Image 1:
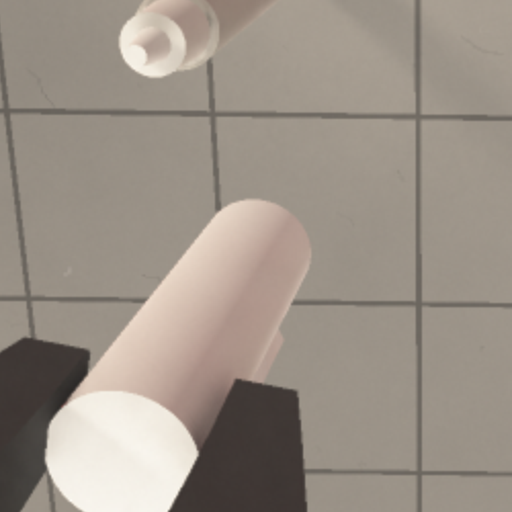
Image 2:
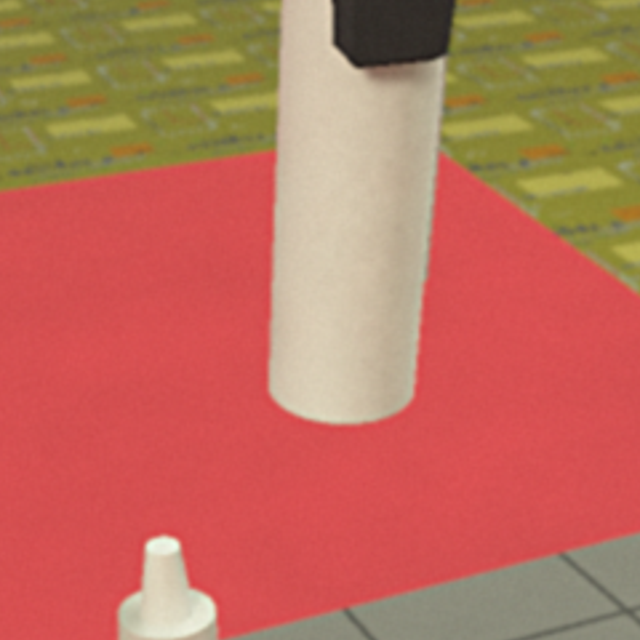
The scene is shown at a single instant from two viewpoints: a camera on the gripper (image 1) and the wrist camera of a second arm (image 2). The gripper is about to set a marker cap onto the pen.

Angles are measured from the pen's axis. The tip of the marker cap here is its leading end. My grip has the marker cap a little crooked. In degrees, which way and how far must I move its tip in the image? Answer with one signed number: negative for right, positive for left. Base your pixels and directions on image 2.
-3°
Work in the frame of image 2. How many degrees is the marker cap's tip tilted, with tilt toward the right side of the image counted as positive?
-3°
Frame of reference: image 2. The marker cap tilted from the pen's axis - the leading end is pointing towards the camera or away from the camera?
away
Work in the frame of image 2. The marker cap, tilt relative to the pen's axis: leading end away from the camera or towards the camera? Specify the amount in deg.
away, 2°
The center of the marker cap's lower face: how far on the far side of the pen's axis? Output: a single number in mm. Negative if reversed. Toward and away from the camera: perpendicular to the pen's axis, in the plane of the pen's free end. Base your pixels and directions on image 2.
24
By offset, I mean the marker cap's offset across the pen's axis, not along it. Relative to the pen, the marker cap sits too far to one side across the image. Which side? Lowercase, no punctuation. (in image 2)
right
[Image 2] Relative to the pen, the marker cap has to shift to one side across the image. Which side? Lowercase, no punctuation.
left
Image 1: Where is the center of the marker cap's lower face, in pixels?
(258, 248)
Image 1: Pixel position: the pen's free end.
(135, 56)
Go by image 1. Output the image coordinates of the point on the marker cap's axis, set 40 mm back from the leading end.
(142, 428)
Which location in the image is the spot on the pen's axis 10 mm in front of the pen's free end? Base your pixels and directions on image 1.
(107, 74)
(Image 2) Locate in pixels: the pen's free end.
(162, 546)
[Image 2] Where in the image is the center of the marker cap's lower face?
(340, 390)
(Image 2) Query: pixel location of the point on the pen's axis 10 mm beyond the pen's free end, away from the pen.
(156, 446)
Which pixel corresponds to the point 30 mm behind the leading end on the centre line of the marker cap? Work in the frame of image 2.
(359, 88)
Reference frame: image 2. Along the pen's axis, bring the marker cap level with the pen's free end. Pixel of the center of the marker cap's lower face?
(340, 420)
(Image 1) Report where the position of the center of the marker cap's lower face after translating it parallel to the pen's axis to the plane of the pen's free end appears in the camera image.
(263, 239)
